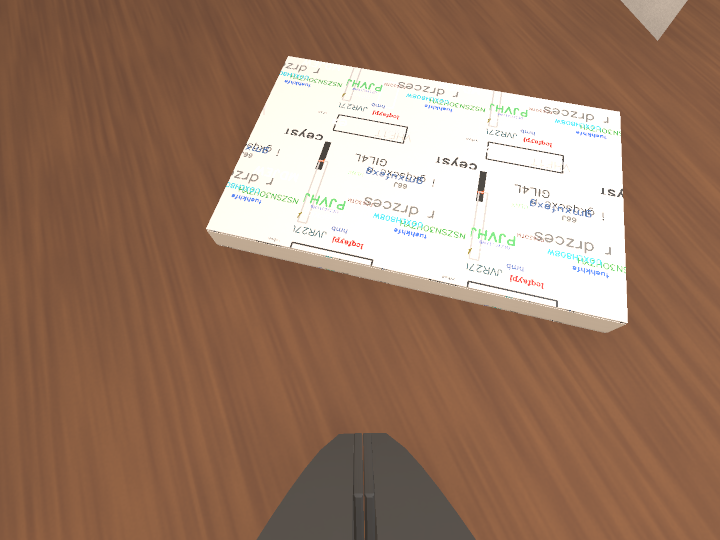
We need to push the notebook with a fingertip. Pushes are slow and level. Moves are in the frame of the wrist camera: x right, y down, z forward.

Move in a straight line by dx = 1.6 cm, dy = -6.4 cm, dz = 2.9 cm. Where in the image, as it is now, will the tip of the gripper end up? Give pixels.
(409, 227)

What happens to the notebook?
It slides along with almost no turn.
